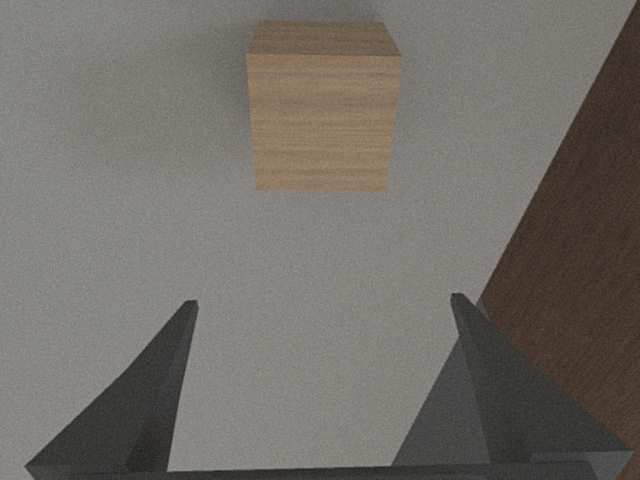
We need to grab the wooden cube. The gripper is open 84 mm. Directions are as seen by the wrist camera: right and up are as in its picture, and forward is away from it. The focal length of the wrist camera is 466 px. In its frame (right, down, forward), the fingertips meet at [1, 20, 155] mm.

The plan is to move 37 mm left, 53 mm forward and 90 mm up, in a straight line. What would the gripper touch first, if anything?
The wooden cube

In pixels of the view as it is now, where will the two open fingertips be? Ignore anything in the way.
[146, 86] and [334, 80]

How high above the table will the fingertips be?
49 mm
